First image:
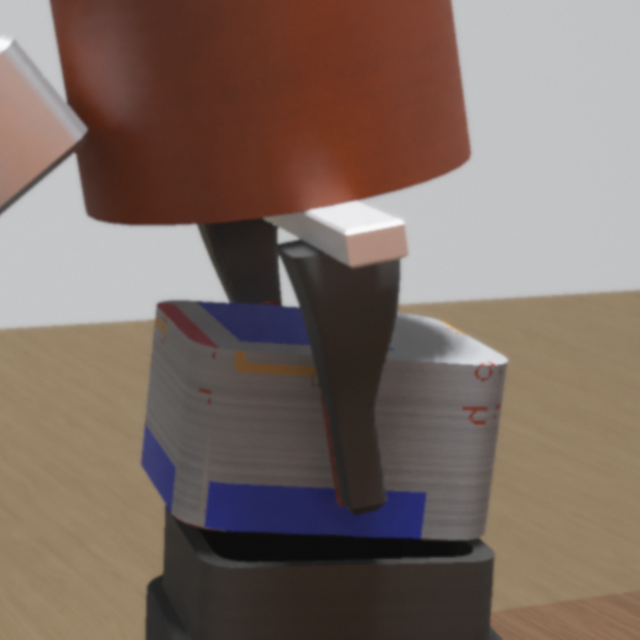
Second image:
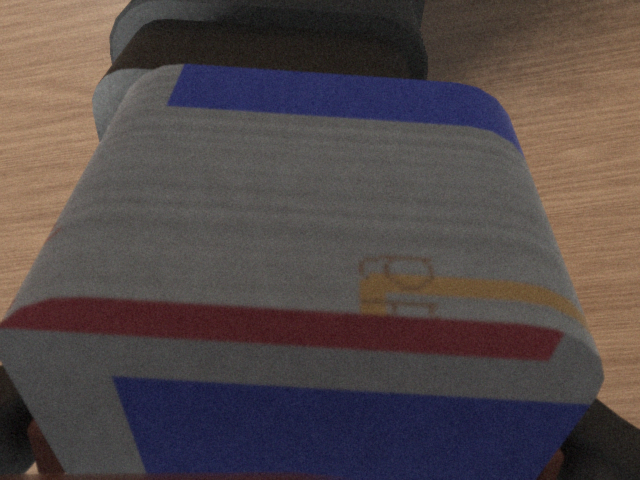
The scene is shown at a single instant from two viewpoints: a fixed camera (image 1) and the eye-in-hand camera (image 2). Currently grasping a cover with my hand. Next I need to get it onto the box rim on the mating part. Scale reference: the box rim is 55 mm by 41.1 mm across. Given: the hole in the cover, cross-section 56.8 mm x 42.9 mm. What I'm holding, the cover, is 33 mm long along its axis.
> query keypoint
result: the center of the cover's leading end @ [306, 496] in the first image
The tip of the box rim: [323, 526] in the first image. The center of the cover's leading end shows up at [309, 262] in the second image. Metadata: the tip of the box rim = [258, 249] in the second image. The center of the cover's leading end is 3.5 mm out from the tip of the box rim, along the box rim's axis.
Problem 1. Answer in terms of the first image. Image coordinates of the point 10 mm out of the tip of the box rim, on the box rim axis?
[325, 475]

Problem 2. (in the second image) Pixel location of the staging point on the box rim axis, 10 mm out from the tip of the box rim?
[250, 297]

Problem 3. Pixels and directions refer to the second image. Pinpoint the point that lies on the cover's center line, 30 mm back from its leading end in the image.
[296, 466]

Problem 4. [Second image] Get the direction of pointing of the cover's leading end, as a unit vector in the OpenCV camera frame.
[0.03, -0.69, 0.72]

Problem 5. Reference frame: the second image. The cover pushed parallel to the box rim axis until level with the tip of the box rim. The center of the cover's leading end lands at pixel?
[310, 246]

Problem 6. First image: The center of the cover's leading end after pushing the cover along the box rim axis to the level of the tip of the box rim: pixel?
[305, 513]

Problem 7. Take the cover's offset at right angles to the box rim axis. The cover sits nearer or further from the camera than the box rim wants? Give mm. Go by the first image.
Further, 7.0 mm.

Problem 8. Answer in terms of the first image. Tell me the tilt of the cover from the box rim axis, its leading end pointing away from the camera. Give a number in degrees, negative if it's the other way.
-1

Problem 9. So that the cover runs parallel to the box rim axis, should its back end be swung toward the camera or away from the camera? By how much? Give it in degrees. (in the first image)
Toward, 1°

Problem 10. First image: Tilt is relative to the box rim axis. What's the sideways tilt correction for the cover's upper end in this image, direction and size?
Left, 4°

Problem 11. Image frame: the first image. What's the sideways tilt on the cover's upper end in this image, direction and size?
Right, 4°

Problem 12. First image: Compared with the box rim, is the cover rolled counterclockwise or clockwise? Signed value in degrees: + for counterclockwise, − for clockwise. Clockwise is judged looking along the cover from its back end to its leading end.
0
